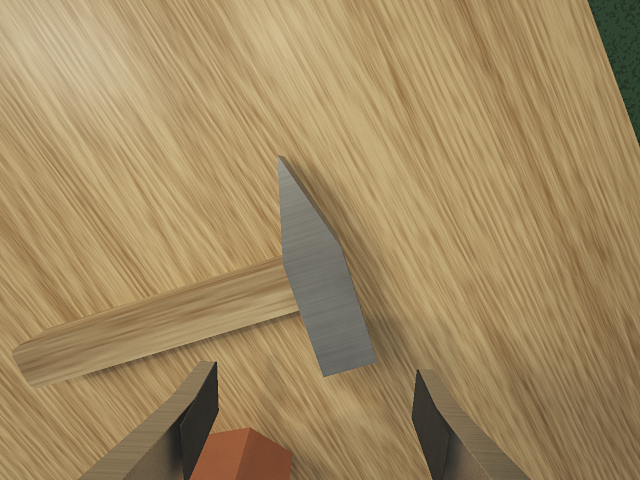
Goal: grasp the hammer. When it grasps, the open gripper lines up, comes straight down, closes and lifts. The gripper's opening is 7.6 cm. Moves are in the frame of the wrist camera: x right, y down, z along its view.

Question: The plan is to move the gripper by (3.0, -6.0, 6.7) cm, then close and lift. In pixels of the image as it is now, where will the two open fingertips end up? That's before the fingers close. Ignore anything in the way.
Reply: (304, 234) and (433, 239)

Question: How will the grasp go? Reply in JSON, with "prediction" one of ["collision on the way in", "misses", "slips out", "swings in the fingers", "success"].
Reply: {"prediction": "collision on the way in"}

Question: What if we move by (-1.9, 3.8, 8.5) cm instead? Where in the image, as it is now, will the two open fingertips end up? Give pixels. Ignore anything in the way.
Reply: (228, 387) and (346, 392)

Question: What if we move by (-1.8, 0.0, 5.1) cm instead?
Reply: (213, 345) and (353, 350)

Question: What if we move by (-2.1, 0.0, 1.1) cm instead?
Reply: (176, 375) and (356, 382)

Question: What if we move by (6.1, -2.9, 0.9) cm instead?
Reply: (372, 307) and (555, 314)
